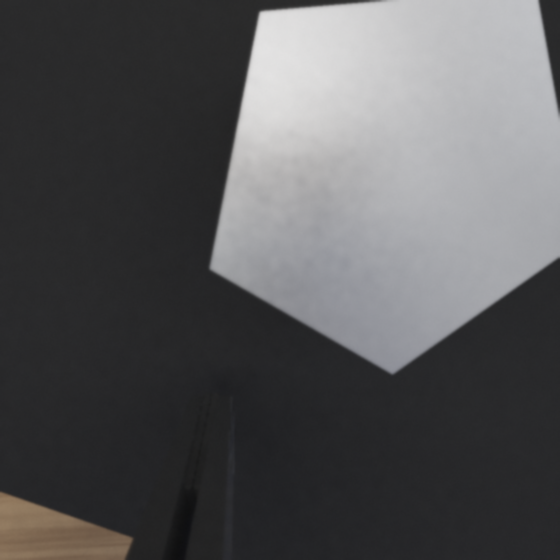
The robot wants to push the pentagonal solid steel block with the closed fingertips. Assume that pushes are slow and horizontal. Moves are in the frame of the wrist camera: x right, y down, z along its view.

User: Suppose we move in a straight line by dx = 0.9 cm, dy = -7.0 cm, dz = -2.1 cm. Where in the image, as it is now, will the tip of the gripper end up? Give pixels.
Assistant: (237, 142)

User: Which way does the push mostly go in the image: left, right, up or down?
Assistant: up

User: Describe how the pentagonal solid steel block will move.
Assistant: It slides, and turns clockwise by about 35° (seen from above).

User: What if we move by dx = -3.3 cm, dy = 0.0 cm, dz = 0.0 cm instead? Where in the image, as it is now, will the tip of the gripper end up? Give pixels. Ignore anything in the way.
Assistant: (100, 408)

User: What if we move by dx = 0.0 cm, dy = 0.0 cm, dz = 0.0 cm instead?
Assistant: (214, 409)
